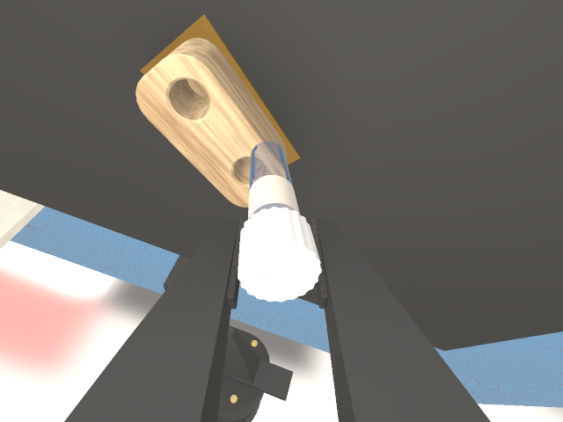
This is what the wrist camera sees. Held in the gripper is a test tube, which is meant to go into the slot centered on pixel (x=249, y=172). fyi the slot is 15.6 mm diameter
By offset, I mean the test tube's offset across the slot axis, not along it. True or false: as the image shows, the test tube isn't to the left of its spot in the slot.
True

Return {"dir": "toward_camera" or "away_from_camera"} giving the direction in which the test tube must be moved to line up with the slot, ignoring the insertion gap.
{"dir": "away_from_camera"}

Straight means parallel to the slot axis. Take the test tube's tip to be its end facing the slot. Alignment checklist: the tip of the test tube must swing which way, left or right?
right

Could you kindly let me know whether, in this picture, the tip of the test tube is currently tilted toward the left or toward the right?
The tip is tilted toward the left.

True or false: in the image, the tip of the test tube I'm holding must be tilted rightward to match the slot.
True

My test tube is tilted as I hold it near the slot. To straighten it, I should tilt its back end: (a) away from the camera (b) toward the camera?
a

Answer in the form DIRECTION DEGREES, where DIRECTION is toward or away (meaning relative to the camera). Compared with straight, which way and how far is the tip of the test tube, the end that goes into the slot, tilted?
away 10

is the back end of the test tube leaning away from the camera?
no
